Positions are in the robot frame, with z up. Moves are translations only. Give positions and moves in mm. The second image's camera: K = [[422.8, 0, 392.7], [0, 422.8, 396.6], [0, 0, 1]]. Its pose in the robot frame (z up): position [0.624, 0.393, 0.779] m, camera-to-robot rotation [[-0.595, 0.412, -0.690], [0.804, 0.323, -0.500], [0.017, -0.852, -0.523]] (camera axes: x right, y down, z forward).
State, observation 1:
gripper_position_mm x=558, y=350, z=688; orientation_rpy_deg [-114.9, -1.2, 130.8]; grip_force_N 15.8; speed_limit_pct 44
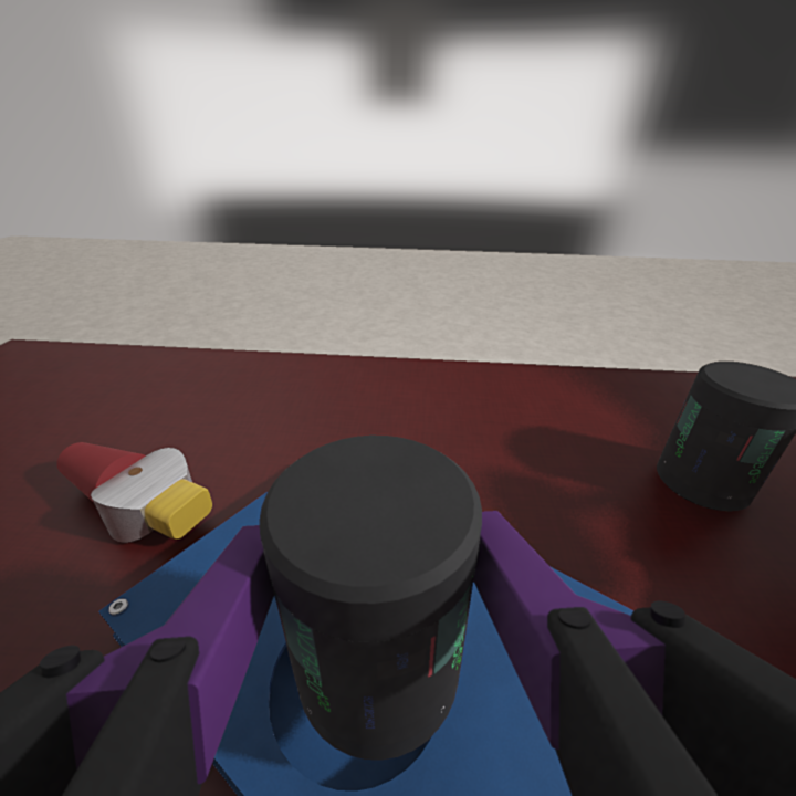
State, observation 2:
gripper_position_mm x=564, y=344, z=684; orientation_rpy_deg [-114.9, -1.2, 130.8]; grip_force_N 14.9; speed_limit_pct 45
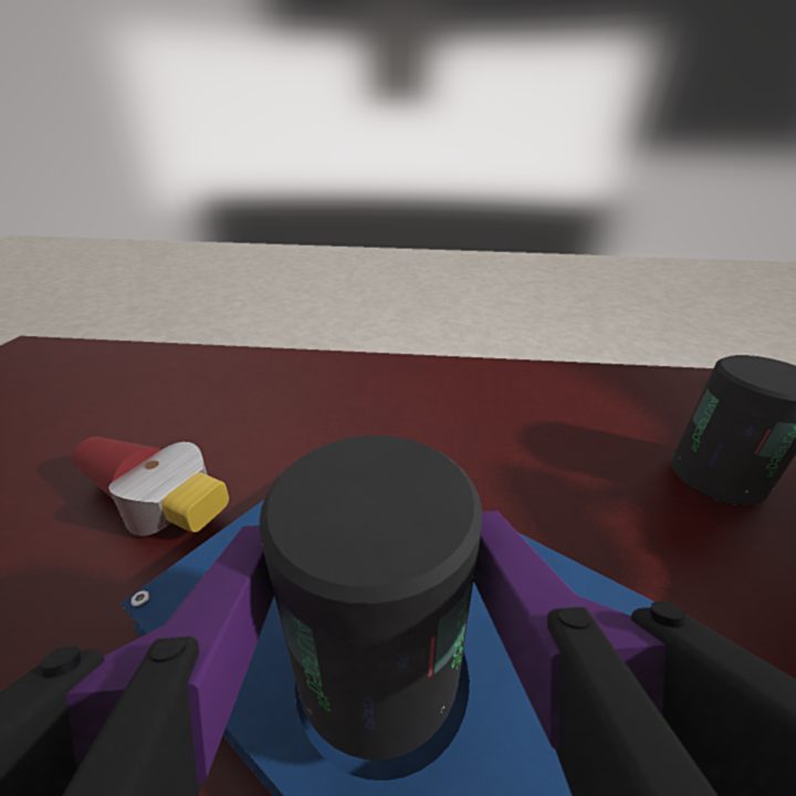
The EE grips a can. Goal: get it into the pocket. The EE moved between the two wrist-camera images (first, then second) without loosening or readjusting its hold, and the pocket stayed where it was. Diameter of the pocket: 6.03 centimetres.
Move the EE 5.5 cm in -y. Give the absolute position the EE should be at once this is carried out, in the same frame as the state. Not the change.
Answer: x=564, y=289, z=684
